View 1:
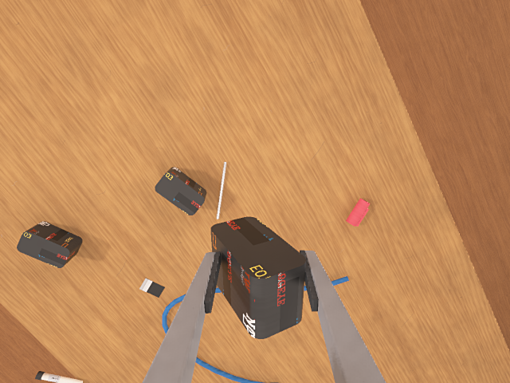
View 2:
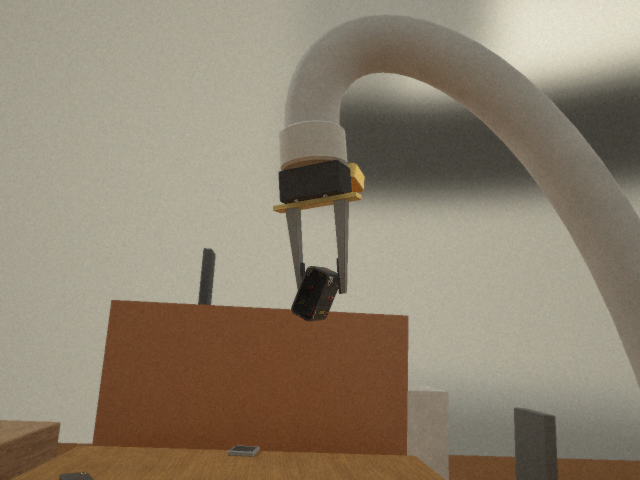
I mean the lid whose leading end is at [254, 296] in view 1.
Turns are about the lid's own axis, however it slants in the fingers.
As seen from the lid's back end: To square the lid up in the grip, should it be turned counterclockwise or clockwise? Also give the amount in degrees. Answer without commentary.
clockwise, 29°

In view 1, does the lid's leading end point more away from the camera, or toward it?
away

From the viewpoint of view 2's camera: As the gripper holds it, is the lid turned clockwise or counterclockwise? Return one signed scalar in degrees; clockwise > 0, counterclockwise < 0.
29

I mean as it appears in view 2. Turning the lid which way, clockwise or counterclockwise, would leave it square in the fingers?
counterclockwise

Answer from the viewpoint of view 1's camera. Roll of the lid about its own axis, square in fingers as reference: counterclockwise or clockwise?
counterclockwise
